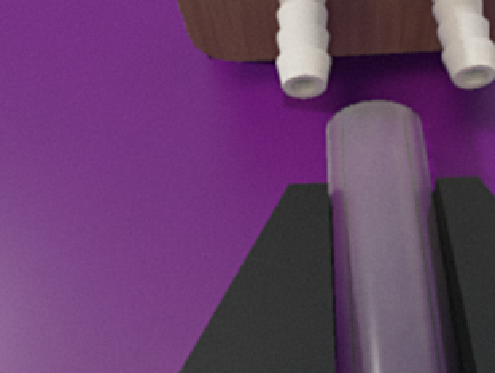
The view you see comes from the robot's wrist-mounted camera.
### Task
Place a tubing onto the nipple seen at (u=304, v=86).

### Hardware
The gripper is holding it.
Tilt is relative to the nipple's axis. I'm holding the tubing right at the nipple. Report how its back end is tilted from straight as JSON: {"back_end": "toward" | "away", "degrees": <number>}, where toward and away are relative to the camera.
{"back_end": "toward", "degrees": 3.8}

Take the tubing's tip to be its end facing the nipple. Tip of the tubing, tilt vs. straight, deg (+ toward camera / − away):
-3.8°

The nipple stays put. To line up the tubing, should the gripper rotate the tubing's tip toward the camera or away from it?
Rotate the tip 3.8° toward the camera.

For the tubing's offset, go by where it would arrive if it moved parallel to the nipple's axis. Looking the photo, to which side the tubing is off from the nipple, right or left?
Right

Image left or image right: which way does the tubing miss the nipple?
Image right

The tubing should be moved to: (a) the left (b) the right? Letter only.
a

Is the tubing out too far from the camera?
No
